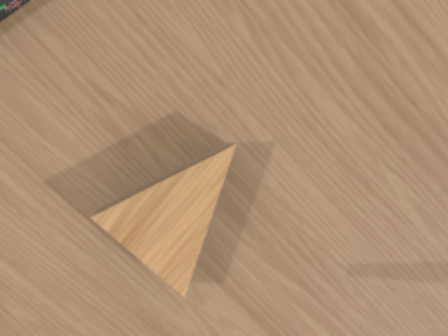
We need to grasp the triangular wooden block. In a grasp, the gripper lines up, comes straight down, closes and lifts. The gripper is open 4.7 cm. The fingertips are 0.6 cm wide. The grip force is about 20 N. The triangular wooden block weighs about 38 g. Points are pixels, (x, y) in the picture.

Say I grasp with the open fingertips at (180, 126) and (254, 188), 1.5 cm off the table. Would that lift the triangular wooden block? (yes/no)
yes
